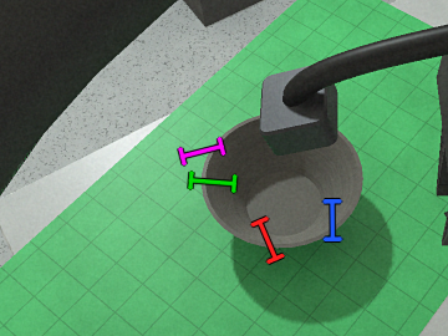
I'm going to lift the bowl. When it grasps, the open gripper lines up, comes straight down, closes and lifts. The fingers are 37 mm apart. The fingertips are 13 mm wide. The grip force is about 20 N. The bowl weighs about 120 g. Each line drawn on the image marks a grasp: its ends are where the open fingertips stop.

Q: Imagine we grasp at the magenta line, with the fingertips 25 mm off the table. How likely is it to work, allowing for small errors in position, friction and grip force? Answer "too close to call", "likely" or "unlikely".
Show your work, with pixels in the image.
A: Open fingertips: (182, 156) and (221, 146)
Way in: a finger hits the bowl at (224, 134).
Answer: unlikely
